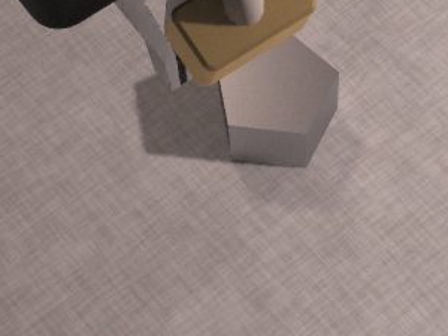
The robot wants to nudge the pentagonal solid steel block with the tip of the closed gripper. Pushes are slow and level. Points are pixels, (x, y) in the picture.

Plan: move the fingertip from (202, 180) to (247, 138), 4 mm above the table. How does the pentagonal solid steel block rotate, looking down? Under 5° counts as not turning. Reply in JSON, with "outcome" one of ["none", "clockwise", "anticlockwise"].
{"outcome": "none"}
